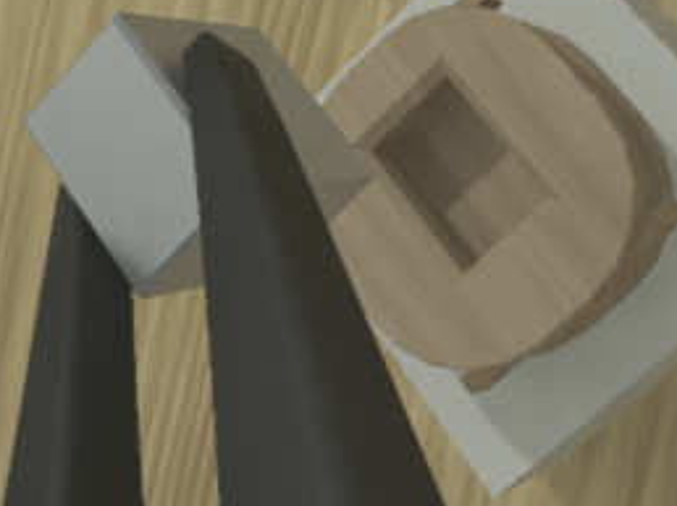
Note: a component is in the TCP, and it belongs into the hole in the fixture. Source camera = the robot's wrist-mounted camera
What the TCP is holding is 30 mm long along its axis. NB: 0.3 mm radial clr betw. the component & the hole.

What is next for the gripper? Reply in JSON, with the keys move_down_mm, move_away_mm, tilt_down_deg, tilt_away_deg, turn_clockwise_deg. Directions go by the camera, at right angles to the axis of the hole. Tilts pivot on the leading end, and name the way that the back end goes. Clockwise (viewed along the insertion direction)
{"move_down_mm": 2.0, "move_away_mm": -3.5, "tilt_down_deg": -3, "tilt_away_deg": 1, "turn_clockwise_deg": 0}
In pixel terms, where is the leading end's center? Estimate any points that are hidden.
(273, 146)
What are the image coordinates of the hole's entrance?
(449, 172)
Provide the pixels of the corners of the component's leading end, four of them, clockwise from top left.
(261, 36), (371, 175), (285, 260), (183, 120)
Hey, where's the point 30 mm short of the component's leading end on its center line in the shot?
(124, 153)
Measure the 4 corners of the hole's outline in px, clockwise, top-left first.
(363, 149), (441, 74), (543, 198), (458, 274)
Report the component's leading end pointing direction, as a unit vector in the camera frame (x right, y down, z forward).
[0.49, 0.09, 0.87]
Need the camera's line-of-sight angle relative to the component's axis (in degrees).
30.6°
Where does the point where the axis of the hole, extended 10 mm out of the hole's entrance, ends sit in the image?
(422, 171)
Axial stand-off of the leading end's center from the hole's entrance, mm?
46 mm
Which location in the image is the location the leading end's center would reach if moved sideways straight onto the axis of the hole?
(297, 164)
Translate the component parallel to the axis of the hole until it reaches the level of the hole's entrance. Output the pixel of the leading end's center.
(429, 158)
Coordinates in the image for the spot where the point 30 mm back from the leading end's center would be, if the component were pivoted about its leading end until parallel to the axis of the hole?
(120, 135)
